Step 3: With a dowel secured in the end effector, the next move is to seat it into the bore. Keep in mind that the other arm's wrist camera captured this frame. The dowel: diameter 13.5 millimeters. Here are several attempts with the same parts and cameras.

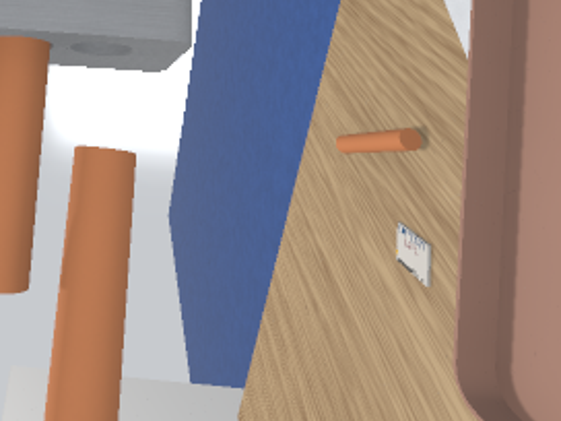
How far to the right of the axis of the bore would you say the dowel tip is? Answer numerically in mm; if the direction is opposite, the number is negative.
1.8
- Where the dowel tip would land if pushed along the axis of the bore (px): x=110, y=49

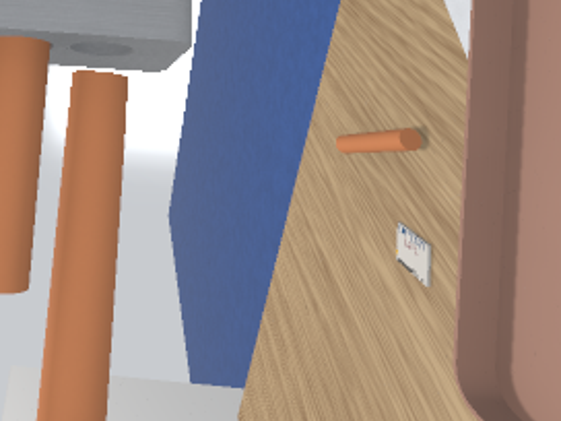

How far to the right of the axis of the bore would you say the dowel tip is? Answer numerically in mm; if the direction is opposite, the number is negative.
-0.2
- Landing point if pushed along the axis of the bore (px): x=101, y=52

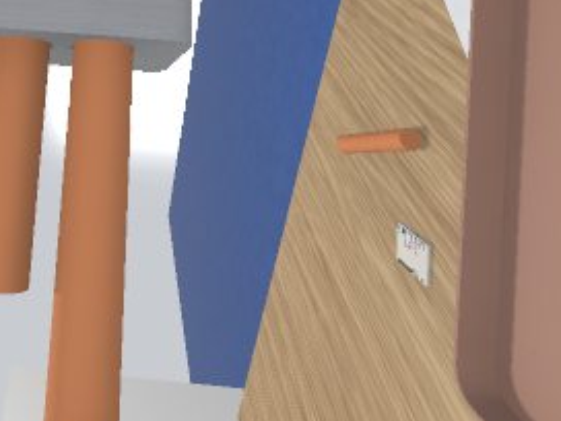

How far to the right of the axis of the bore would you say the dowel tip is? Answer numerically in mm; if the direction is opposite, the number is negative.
0.2
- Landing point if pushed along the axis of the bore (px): x=103, y=44

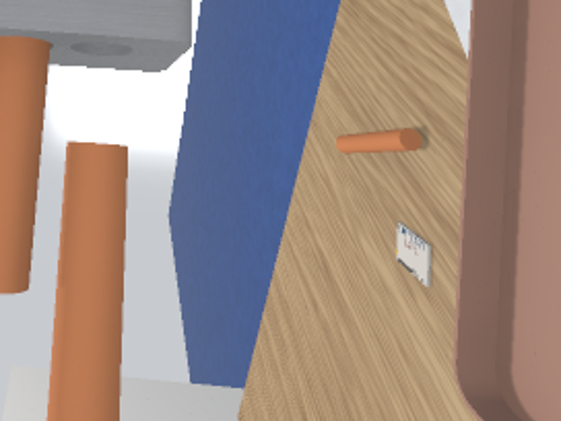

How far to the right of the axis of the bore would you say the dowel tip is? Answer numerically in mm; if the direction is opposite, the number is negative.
0.0
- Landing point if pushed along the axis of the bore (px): x=102, y=49
